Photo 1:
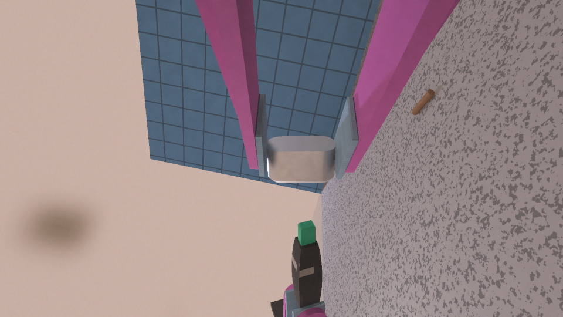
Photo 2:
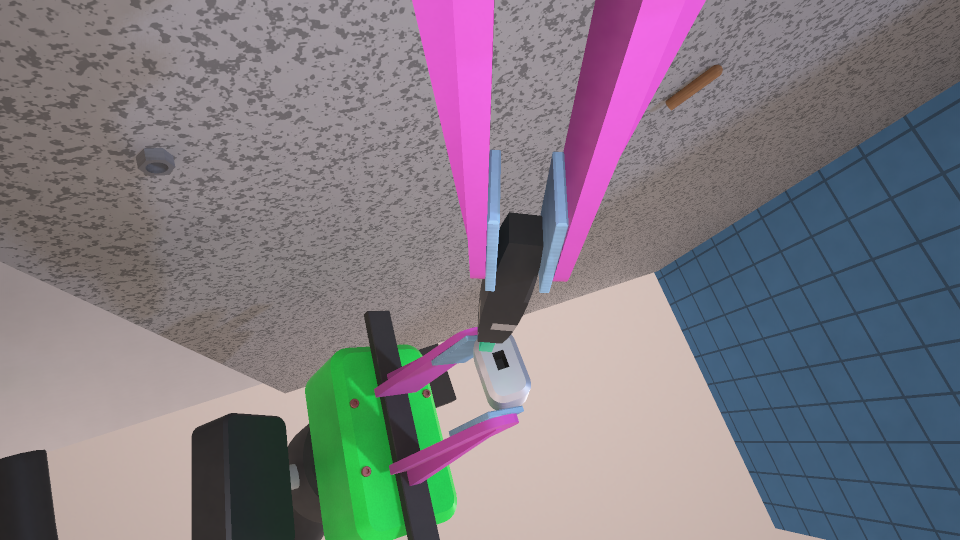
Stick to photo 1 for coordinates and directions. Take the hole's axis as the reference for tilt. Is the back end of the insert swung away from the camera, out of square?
Yes
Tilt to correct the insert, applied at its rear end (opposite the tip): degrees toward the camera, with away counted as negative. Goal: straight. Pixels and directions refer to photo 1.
7.5°
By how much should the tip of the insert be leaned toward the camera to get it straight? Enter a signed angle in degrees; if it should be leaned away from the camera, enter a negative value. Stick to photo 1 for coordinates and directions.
-7.5°
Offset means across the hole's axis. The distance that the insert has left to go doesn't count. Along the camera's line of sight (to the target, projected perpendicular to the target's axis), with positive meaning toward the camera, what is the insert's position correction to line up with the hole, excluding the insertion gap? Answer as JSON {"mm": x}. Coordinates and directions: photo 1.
{"mm": -6}
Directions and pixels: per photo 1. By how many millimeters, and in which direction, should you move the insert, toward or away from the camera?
6 mm away from the camera
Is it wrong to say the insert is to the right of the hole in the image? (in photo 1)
No
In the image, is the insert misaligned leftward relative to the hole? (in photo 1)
No
